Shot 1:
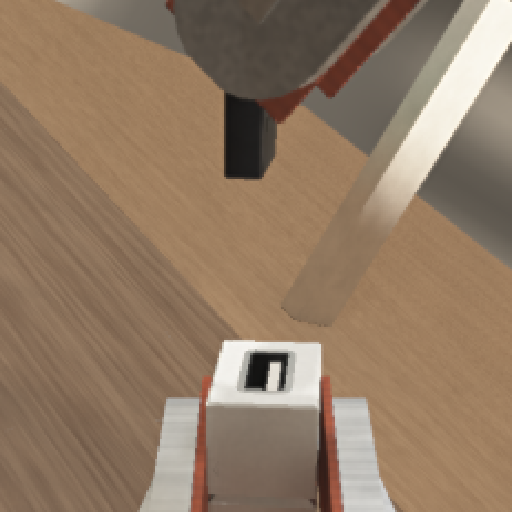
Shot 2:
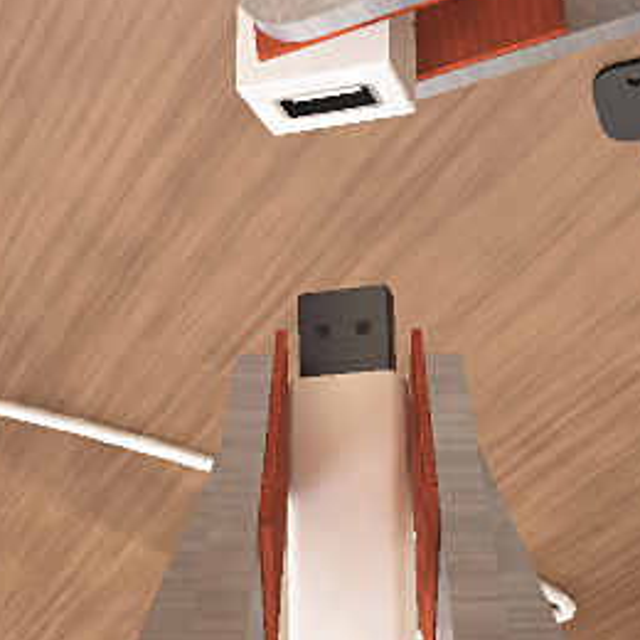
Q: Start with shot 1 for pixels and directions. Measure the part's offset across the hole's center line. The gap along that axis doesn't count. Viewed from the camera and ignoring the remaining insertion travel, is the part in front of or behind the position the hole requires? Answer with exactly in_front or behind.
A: in_front
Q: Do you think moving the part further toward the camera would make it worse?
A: Yes
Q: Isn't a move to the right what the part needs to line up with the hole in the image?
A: Yes
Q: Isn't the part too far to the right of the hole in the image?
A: No
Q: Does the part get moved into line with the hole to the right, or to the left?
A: right
